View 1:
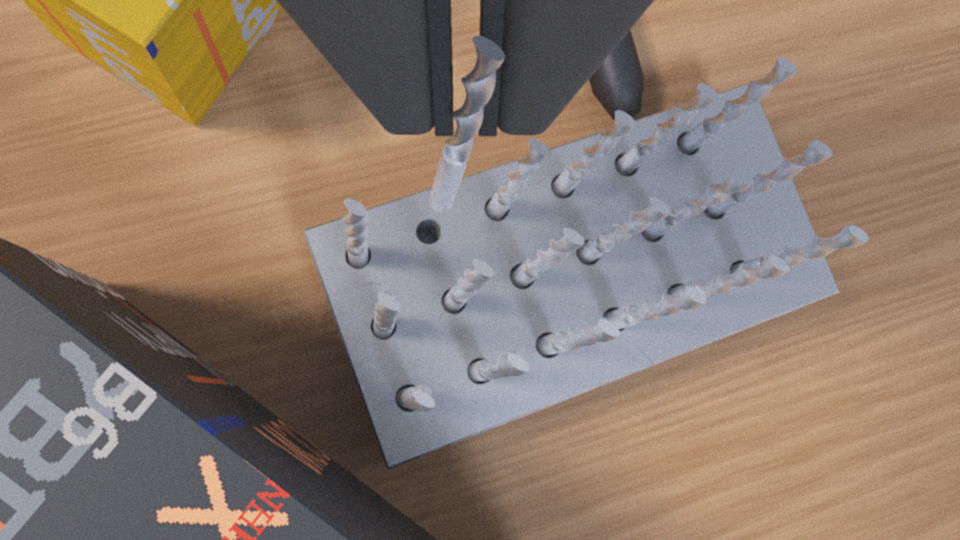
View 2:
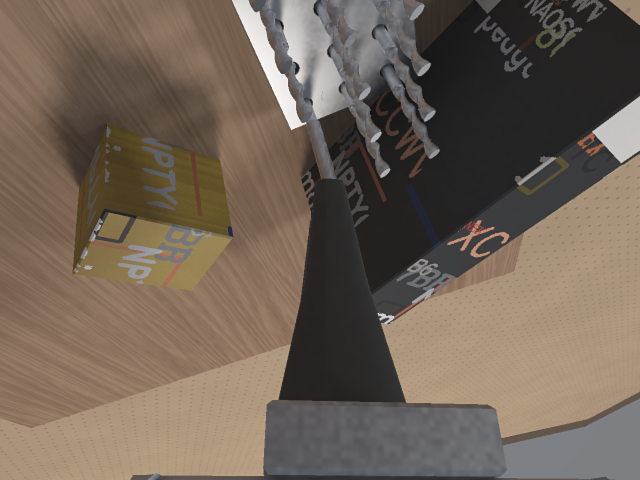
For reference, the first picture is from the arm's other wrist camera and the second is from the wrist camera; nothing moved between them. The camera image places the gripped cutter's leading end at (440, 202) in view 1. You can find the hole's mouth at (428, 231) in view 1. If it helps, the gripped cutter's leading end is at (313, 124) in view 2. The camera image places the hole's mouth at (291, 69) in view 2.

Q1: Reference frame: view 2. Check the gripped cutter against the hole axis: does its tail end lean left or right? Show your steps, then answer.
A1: Leading end at (313, 124)
10 mm back along its center line: (320, 149)
If it were straight, that would be at (322, 149)
The difference has a component of 1.7 px left
At about 3.92 px/mm, that's 1.7 / 3.92 = 0.4 mm
Its tail end leans asin(0.4 / 10) = 2° that way, so its leading end points right
Final answer: left
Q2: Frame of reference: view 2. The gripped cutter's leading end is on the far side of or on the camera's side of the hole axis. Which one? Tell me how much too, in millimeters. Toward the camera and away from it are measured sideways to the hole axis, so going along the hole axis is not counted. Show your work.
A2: View 2: leading end at (313, 124), hole at (291, 69)
View 1: leading end at (440, 202), hole at (428, 231)
Let g be the gap along the axis, d the offset away from view 2's camera, and s the offset to the right in view 2
s ≈ 0.5 mm
In view 2 it looks 15.0 mm out along the axis: 0.57 g + 0.82 d = 15.0
In view 1 it looks 5.1 mm out along the axis: 0.21 g - 0.6 d - 0.77 s = 5.1
Solving: g = 26.2 mm, d = 0.0 mm
Final answer: 0.0 mm
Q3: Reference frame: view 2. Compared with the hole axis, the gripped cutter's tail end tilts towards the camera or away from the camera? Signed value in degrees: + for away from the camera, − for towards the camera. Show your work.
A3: If it were straight, the gripped cutter would be seen about 41° from end-on
It's seen about 41° from end-on
Its tail end leans 41 - 41 = 0°
Final answer: 0
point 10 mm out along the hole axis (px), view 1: (432, 220)
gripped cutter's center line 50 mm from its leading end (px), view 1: (485, 59)
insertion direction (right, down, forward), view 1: [-0.14, 0.15, 0.98]
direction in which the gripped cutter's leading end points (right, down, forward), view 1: [-0.14, 0.20, 0.97]
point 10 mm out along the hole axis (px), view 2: (298, 88)
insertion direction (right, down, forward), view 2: [-0.24, -0.78, 0.58]
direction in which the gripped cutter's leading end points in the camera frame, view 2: [-0.19, -0.78, 0.59]
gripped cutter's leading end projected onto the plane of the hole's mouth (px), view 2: (293, 69)
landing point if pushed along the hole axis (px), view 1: (428, 234)
